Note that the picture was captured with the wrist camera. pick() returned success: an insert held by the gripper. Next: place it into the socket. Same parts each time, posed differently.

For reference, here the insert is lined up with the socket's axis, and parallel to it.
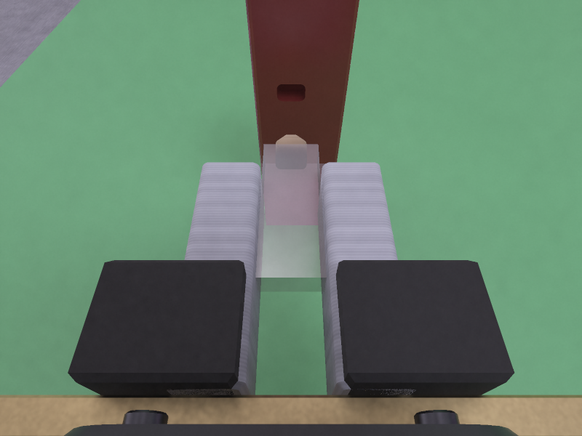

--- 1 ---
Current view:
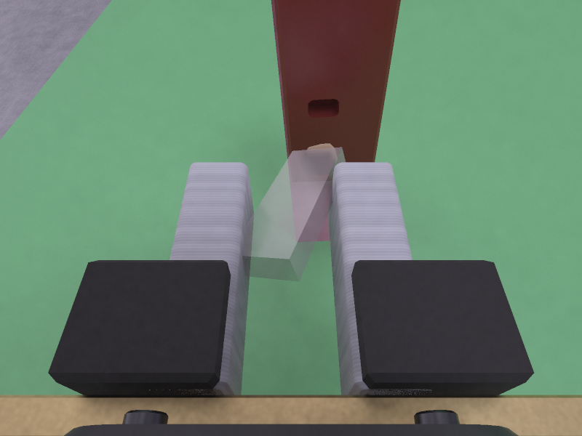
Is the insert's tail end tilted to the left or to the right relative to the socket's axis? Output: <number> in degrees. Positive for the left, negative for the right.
19
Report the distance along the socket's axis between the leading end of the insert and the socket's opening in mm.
10 mm

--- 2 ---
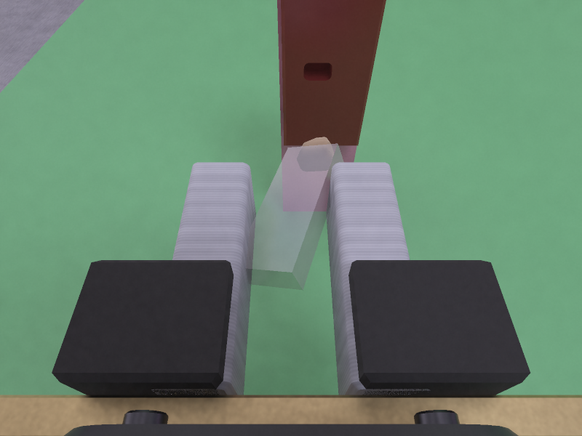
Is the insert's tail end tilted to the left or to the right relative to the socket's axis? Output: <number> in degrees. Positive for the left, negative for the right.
17
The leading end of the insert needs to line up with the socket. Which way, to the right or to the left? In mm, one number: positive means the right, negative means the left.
0
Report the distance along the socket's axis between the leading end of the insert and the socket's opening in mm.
26 mm

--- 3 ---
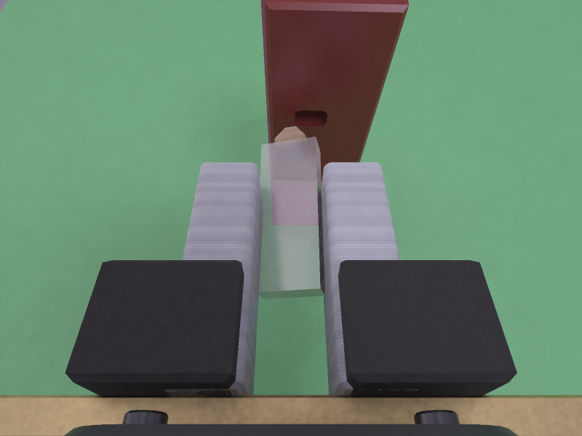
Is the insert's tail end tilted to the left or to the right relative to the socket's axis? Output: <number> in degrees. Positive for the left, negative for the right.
0
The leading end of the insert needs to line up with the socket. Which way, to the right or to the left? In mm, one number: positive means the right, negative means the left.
5
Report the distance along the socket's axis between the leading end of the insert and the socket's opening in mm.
3 mm
